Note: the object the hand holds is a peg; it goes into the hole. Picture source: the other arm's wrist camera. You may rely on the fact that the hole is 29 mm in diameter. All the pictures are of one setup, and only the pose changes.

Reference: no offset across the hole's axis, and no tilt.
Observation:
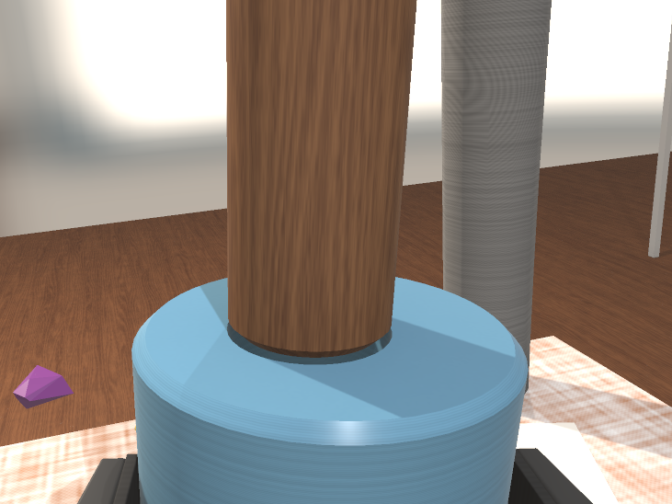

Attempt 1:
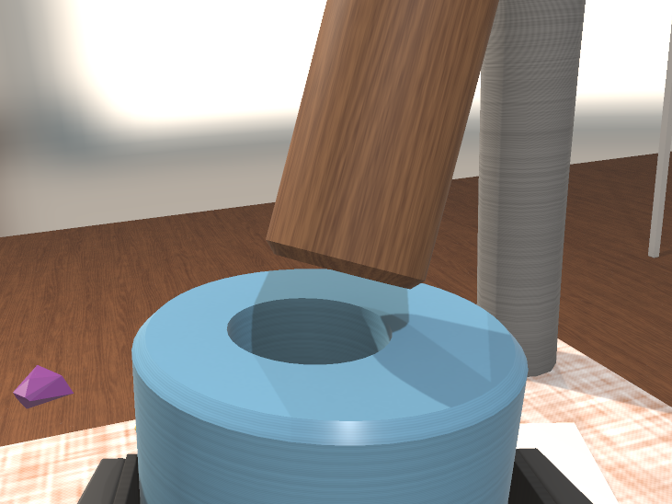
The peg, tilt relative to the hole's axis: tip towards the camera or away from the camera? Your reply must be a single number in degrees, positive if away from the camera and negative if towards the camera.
-17
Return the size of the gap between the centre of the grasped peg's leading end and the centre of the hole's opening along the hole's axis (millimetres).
9.9
